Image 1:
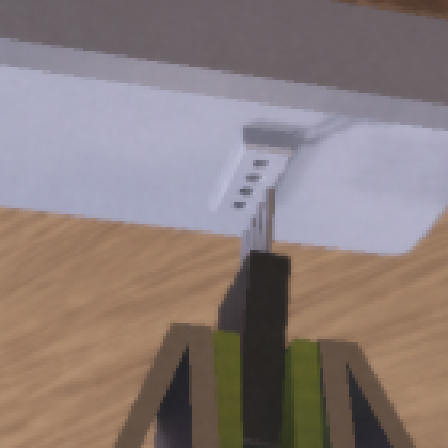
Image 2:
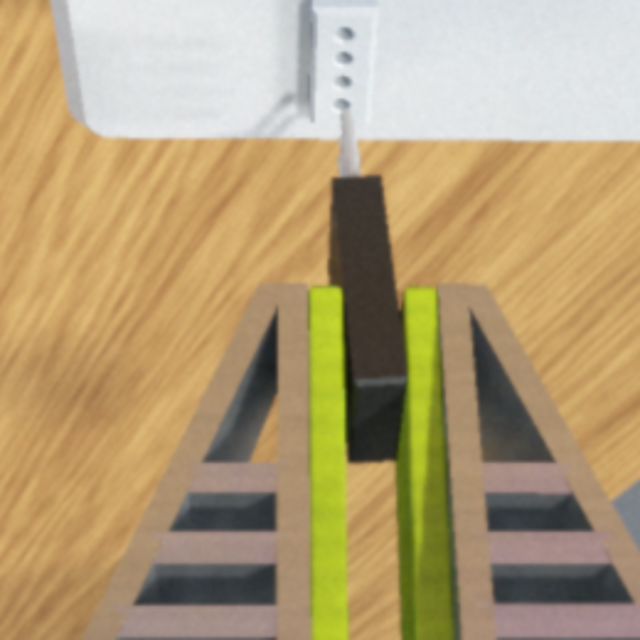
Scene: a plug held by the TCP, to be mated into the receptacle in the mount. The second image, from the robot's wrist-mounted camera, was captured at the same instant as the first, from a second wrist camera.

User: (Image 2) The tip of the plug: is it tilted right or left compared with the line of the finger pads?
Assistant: left

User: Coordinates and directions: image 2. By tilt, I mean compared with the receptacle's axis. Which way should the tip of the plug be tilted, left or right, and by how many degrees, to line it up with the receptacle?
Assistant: Right, 4.0 degrees

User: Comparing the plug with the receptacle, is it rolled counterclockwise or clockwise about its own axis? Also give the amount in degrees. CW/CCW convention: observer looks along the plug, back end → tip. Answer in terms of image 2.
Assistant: 0.0°

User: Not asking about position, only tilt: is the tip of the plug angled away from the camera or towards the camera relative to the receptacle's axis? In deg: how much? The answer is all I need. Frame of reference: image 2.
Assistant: 1.3° towards

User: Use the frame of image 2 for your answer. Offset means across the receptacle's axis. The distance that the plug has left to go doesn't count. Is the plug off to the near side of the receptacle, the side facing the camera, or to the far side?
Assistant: far
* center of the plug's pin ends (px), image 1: (258, 211)
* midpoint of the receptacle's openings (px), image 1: (250, 185)
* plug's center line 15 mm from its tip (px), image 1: (247, 365)
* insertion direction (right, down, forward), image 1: [0.02, -0.93, 0.38]
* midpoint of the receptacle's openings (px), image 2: (342, 71)
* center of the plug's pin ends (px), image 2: (344, 147)
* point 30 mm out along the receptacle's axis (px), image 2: (351, 412)
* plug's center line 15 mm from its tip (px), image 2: (363, 312)
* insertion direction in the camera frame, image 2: [-0.01, -0.83, 0.56]
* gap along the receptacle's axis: 0.46 cm
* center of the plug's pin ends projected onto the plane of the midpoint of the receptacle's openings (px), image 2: (343, 102)
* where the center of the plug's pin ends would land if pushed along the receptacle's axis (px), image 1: (258, 166)

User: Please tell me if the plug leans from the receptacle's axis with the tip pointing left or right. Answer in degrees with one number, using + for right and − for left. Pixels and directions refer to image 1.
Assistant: 3.7
